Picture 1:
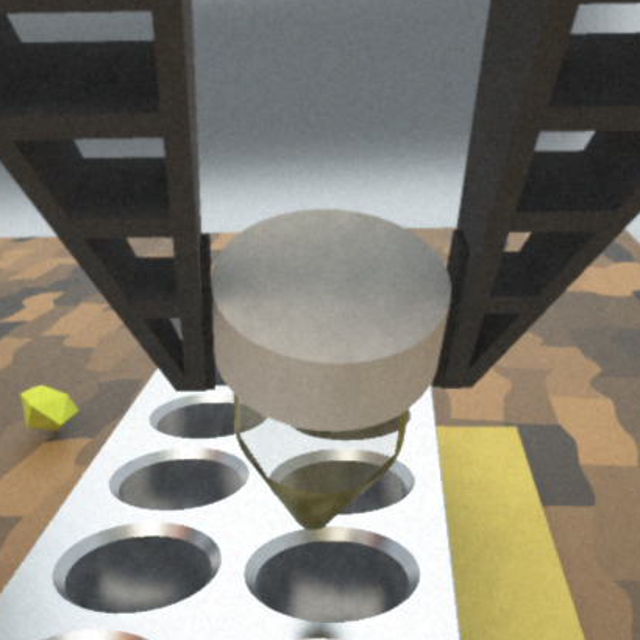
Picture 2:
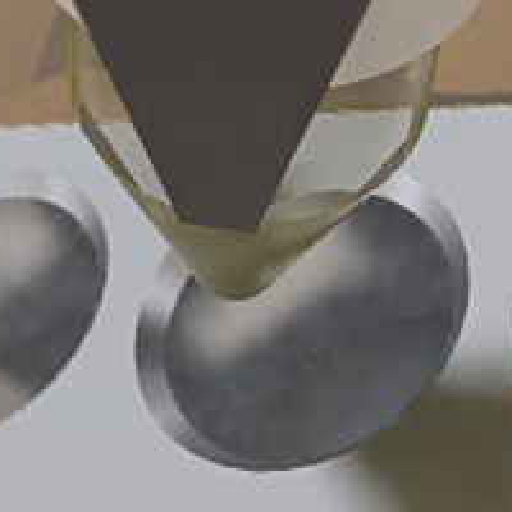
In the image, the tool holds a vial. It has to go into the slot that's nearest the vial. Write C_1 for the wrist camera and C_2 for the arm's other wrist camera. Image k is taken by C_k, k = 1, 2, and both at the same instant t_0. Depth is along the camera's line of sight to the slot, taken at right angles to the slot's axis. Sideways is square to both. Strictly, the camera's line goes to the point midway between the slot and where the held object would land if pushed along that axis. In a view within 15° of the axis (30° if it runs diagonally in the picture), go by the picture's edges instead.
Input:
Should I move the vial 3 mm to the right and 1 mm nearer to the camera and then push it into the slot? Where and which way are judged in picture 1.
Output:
Not yet. Swing the vial's rear end 4° to the left and 26° further from the camera, pivoting on its leading end. Then make that move, and push it straight in.
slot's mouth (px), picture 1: x=331, y=570
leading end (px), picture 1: x=312, y=514
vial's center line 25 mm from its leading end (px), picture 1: x=319, y=419
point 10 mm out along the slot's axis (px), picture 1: x=329, y=519
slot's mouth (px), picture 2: x=296, y=306
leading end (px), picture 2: x=233, y=267
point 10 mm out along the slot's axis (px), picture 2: x=250, y=241
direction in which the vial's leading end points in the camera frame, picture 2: [0.01, 0.72, 0.69]
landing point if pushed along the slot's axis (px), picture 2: x=284, y=336
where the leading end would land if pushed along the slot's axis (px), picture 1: x=314, y=568
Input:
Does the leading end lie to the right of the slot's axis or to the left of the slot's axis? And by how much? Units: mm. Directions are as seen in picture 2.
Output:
left, 2 mm
